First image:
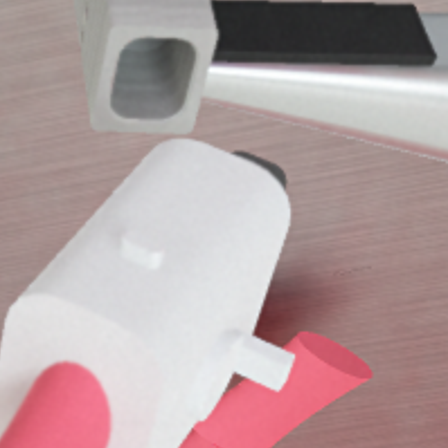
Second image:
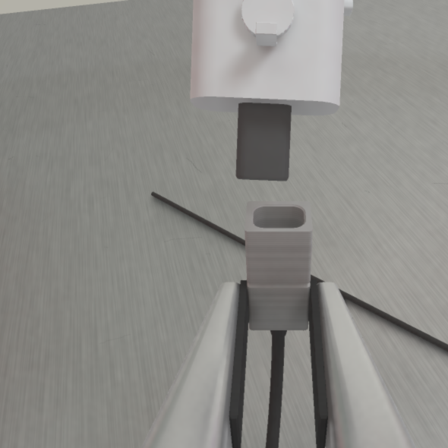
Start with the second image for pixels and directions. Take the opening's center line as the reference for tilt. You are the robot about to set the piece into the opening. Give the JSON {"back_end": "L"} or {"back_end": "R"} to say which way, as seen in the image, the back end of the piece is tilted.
{"back_end": "R"}

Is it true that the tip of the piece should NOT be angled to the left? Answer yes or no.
yes

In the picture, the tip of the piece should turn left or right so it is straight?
right

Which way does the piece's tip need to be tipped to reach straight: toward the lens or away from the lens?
Away from the lens, by 33°.

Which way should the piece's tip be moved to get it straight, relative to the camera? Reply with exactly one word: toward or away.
away

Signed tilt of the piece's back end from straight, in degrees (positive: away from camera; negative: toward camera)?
+33°

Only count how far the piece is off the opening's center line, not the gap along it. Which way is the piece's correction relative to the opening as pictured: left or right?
Right

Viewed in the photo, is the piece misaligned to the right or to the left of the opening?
Left

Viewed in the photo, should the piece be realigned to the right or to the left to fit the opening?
Right

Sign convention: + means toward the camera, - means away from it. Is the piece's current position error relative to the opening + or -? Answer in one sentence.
The error is +.

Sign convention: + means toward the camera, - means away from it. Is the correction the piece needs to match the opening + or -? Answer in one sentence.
The correction is -.

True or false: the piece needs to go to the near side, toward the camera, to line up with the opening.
False
